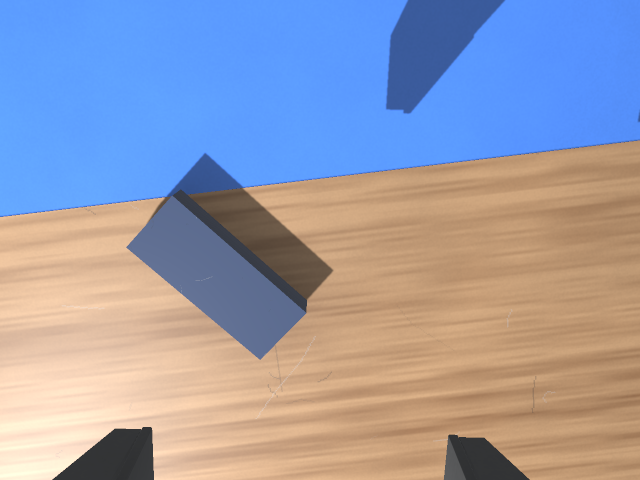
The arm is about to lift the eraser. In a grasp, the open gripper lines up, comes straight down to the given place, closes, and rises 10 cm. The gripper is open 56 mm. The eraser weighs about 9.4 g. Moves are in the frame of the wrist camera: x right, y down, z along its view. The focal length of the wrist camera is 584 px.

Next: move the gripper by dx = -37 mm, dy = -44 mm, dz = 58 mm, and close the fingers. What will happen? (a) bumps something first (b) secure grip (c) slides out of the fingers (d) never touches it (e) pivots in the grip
b
